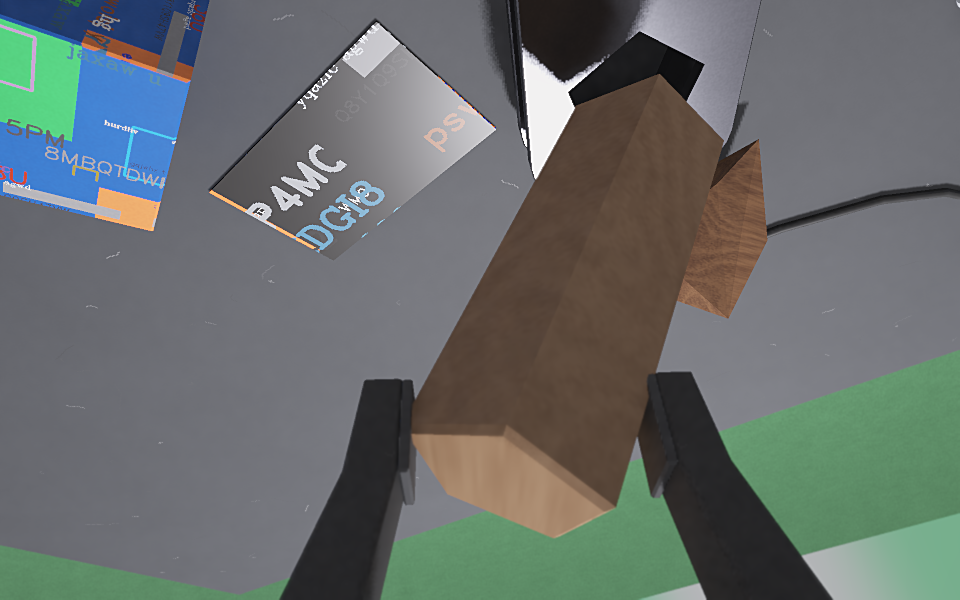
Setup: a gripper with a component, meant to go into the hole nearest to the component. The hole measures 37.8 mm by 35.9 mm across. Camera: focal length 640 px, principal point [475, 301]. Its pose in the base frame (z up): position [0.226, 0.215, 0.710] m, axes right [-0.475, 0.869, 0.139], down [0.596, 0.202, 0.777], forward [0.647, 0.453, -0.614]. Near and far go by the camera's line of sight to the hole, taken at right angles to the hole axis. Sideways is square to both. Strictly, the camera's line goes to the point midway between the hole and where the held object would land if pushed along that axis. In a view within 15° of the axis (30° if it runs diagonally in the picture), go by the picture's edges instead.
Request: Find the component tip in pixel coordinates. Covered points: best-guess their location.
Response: [644, 139]
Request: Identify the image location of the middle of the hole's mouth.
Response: [634, 97]
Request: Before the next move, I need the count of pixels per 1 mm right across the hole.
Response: 3.8
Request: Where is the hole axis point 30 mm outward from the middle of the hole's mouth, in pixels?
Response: [669, 167]
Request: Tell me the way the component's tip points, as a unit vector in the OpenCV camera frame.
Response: [0.39, -0.73, 0.56]
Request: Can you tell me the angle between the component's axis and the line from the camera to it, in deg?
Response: 36.9
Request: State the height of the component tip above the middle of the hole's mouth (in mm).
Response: 24.7
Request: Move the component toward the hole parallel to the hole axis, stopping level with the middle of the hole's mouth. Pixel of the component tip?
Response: [616, 83]
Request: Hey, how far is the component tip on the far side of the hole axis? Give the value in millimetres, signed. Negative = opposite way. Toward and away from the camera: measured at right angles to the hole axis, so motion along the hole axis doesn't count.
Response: -7.4
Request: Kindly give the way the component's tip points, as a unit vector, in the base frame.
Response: [-0.25, 0.45, -0.86]
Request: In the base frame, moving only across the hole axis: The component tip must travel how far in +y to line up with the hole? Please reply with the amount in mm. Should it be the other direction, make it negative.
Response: 7.7
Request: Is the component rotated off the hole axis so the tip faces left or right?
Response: right
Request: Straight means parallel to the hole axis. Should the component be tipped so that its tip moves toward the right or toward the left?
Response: Its tip should move toward the left.
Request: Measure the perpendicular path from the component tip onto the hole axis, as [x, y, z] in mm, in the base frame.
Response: [1.5, 7.7, 0.0]
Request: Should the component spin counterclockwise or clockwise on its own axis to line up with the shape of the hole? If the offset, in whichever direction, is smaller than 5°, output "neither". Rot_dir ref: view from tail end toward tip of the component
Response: counterclockwise
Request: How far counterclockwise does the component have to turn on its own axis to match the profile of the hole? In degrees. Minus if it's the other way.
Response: 7.1
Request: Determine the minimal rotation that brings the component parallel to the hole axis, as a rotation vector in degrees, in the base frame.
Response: [-27, -15, 0]
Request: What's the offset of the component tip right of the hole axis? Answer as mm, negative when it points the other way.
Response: -2.5
